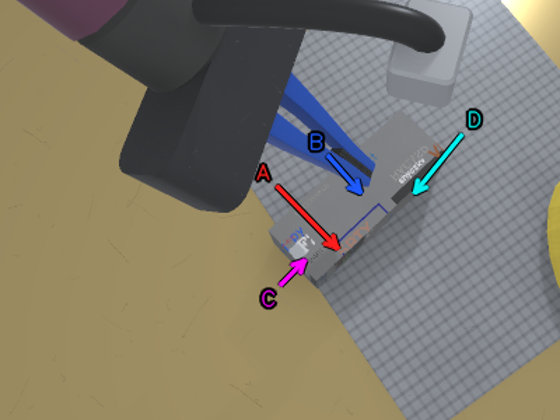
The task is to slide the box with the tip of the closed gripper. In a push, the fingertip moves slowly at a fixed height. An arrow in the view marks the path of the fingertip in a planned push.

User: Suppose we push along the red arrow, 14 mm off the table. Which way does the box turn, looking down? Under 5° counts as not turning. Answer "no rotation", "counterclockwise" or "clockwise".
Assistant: counterclockwise
